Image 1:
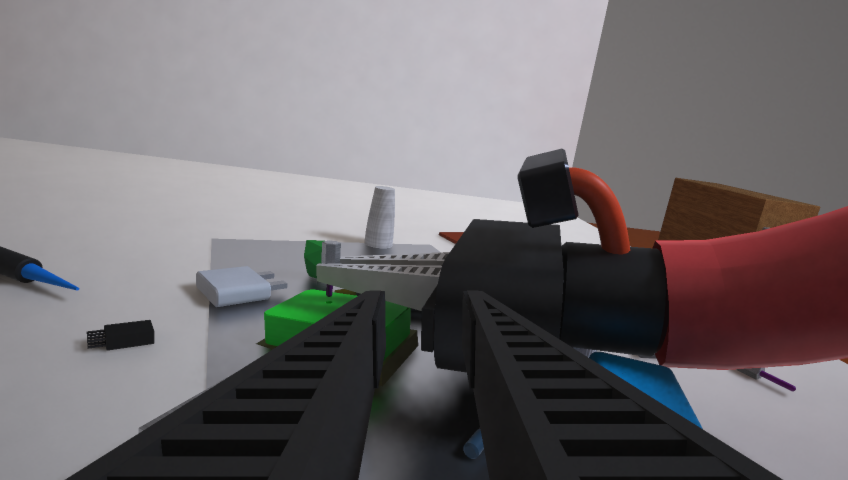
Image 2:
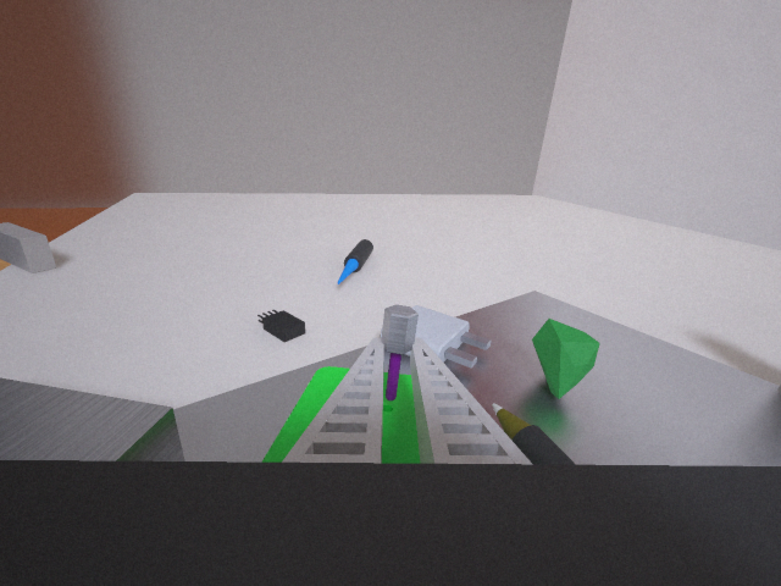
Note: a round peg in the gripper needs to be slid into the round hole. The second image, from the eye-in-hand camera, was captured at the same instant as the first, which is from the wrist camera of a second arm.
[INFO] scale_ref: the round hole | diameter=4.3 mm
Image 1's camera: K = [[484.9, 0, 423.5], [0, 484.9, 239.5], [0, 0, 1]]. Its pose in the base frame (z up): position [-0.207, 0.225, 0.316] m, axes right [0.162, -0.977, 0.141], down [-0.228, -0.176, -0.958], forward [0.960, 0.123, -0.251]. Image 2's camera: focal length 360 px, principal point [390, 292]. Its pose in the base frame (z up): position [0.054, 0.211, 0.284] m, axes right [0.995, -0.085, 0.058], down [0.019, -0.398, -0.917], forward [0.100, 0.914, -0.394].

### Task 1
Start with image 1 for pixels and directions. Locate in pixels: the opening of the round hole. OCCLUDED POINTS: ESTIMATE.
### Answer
[329, 302]

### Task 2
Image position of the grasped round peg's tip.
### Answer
[329, 296]

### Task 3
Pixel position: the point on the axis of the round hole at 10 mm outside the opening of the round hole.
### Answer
[328, 287]

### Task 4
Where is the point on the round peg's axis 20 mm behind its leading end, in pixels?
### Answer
[330, 266]

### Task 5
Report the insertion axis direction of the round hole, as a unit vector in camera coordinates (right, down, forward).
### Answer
[-0.02, 0.98, 0.21]

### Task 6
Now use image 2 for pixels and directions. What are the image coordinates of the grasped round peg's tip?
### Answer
[390, 399]

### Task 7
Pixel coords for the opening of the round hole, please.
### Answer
[387, 408]

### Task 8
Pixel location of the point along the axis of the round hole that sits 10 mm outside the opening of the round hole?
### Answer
[389, 383]

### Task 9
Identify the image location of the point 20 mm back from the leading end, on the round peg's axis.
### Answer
[396, 350]

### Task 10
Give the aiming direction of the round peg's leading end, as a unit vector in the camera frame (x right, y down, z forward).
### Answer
[-0.11, 0.94, 0.32]

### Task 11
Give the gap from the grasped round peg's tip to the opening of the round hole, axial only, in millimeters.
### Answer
3.2

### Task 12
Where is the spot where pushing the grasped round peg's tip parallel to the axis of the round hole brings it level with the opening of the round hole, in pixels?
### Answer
[389, 407]

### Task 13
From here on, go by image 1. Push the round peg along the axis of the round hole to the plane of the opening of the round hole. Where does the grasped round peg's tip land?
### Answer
[329, 301]

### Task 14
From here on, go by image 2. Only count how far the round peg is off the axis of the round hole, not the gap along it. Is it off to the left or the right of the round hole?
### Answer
right

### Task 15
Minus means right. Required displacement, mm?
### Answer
0.9 mm

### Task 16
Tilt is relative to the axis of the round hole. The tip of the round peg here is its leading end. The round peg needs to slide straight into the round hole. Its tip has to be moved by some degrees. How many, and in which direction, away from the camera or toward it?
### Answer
3 degrees, toward the camera.

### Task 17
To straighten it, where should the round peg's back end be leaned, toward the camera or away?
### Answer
It should be leaned away from the camera.
